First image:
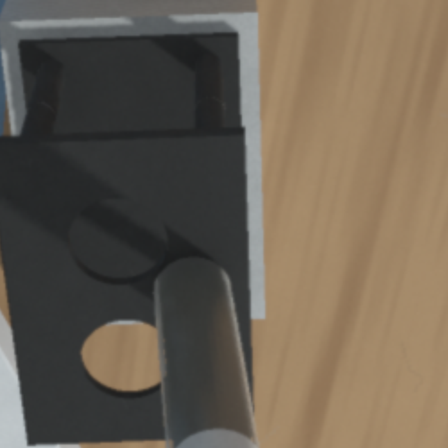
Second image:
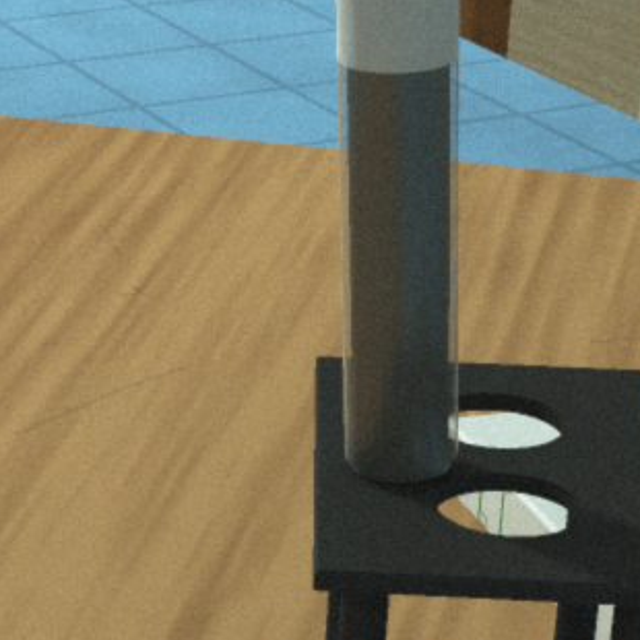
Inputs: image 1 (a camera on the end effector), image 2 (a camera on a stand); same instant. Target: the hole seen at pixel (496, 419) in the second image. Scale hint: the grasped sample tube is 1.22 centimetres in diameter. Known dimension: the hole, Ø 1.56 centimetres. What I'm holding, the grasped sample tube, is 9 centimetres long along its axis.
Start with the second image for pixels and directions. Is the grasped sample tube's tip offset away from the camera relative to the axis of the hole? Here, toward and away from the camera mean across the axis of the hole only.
no

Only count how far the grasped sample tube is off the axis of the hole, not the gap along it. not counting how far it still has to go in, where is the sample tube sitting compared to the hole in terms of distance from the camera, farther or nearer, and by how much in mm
nearer, 15 mm

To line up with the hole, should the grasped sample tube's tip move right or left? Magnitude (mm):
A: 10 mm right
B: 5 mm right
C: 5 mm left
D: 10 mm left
A

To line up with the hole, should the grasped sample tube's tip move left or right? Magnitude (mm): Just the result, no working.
right, 10 mm
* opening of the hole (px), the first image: (128, 360)
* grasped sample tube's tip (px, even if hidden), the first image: (191, 287)
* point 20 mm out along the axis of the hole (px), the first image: (121, 435)
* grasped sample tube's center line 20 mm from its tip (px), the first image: (201, 358)
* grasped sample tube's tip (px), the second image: (401, 461)
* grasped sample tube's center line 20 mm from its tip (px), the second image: (399, 288)
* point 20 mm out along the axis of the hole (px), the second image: (511, 252)
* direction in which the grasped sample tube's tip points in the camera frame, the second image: [0.05, 0.89, 0.46]
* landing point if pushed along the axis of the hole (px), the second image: (400, 466)
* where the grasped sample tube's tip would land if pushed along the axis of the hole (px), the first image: (191, 285)

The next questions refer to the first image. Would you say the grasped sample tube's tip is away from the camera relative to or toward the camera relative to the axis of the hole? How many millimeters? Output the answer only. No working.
toward, 15 mm

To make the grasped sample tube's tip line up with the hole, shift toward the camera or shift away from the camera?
away

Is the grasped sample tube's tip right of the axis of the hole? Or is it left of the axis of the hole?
right

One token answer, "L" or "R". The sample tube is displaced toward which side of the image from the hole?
R
